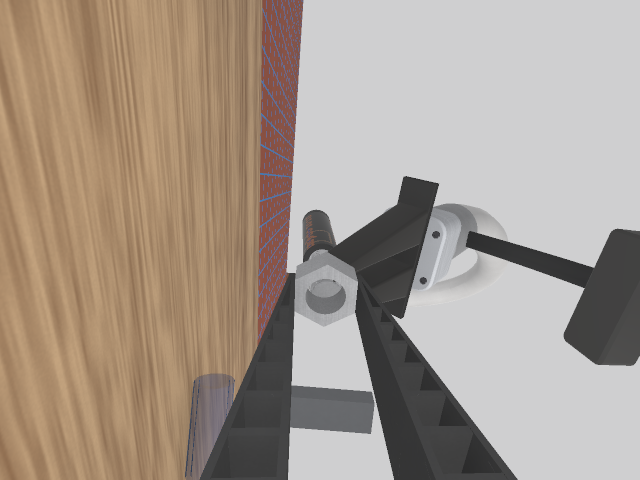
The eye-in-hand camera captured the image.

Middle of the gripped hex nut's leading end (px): x=324, y=281
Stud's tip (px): x=326, y=296
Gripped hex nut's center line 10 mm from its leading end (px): x=325, y=292
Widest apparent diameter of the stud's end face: 31 px
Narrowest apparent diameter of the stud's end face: 27 px
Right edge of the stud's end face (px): x=342, y=294
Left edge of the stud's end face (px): x=311, y=298
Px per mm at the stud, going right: 2.2
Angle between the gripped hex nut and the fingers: 1.9°
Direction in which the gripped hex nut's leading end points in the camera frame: [-0.02, -0.36, 0.93]
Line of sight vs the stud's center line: 30.1°
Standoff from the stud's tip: 1 mm
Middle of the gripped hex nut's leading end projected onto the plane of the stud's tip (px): x=324, y=280
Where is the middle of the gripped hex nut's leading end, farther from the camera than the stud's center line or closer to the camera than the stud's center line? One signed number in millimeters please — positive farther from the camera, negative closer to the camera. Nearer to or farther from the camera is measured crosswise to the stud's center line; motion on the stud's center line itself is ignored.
-8
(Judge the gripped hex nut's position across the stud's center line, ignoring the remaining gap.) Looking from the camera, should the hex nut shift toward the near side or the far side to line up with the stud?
Far side
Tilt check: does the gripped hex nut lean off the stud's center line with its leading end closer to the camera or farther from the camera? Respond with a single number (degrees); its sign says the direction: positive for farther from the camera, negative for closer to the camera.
-0.7
